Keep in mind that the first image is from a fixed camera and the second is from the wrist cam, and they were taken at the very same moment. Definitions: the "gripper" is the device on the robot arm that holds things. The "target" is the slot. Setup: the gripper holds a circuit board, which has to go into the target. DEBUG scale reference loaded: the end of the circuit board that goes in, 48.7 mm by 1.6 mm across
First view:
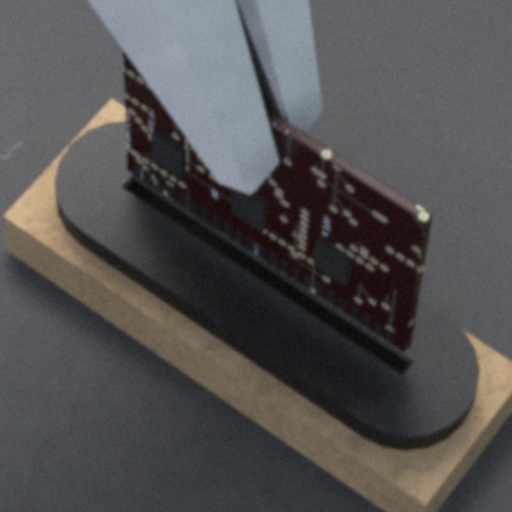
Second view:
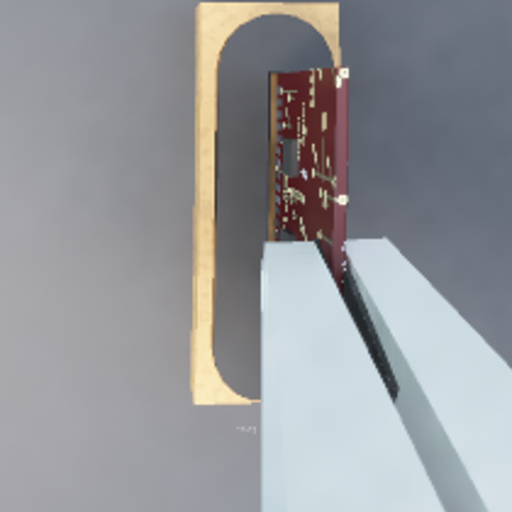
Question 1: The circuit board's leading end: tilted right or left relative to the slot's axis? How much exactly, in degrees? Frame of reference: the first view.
1 deg right
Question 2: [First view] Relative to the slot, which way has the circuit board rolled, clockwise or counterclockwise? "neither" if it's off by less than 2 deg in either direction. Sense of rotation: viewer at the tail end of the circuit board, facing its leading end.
neither
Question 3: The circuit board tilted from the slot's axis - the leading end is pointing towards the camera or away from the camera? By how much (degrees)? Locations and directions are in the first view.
0 deg
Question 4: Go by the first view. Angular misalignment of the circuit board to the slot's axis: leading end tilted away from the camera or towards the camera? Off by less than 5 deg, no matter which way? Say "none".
none
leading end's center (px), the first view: [266, 256]
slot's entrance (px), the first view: [265, 272]
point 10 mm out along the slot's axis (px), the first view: [268, 239]
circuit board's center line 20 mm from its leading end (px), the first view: [270, 185]
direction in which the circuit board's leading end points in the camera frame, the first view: [-0.03, 0.54, 0.84]
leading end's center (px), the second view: [279, 218]
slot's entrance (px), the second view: [274, 214]
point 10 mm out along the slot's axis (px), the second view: [286, 223]
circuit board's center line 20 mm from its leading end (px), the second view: [306, 241]
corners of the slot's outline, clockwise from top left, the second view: [270, 74], [281, 74], [275, 346], [264, 346]
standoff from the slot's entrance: 4.7 mm
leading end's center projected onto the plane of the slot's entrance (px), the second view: [274, 214]
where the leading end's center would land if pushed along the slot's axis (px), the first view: [265, 272]
